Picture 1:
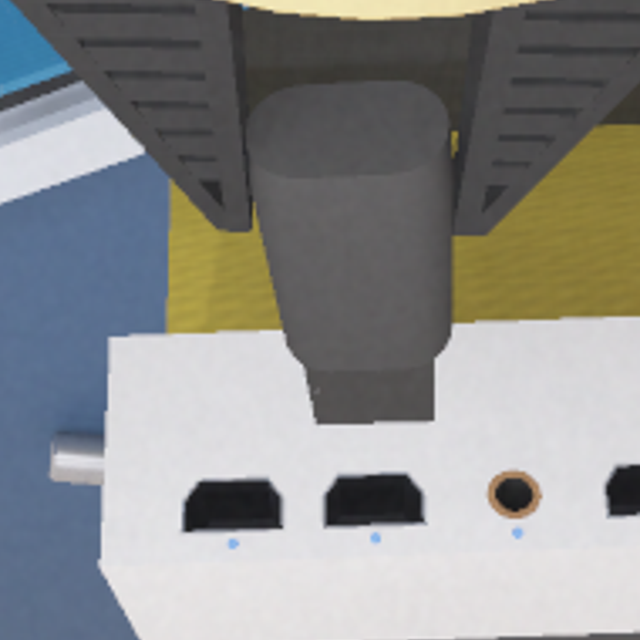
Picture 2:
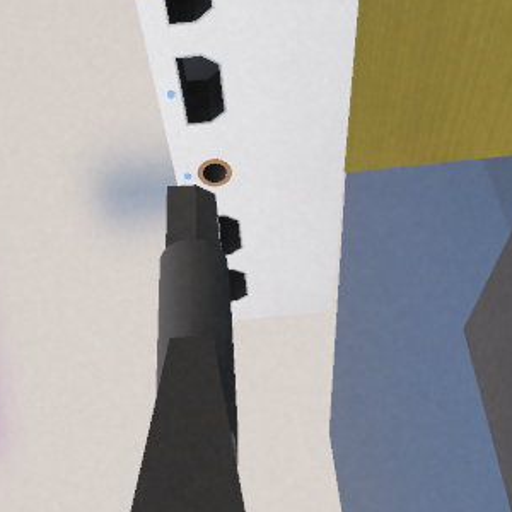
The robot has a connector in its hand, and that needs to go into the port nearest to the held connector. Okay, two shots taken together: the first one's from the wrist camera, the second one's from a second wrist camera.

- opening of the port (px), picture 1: (373,499)
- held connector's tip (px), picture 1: (375,395)
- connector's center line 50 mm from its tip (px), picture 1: (350,165)
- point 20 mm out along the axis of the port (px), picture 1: (374,448)
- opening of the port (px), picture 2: (202,90)
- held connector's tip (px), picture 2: (195,217)
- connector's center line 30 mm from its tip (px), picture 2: (197,329)
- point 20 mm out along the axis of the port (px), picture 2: (204,146)
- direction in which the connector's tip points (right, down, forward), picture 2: [-0.06, -0.85, 0.53]
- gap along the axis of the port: 42 mm
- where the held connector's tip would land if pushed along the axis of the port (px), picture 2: (190,91)
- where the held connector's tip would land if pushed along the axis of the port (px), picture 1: (372,513)
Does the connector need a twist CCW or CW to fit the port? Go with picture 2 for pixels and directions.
It needs a 3° twist CCW.
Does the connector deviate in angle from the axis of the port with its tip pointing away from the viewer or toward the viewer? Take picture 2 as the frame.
away
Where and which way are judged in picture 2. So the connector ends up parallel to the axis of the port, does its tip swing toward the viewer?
yes
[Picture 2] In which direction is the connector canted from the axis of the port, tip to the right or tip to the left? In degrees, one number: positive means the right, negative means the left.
1
